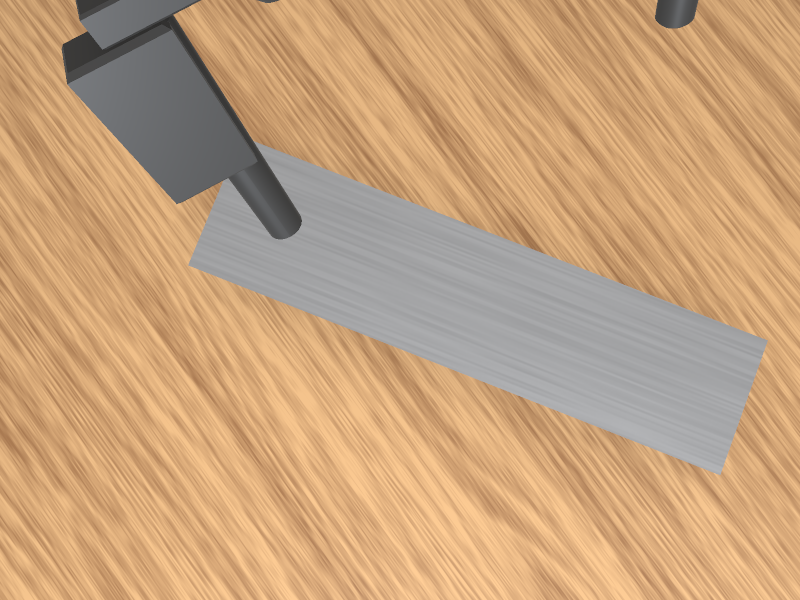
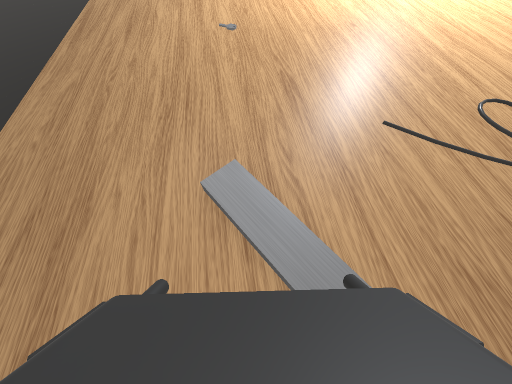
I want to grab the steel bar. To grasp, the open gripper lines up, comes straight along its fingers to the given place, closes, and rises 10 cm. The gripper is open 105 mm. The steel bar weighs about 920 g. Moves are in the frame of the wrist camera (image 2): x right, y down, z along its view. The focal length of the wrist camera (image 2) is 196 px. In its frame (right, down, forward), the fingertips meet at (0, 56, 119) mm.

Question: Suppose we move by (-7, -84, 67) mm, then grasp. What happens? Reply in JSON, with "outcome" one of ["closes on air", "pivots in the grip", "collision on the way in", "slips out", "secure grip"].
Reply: {"outcome": "closes on air"}

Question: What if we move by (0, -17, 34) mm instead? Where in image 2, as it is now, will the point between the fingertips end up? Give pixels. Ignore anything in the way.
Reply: (256, 241)

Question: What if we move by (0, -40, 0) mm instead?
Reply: (256, 218)

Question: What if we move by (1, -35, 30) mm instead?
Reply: (258, 219)

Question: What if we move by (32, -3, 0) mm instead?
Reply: (309, 278)

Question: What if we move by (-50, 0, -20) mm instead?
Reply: (157, 302)
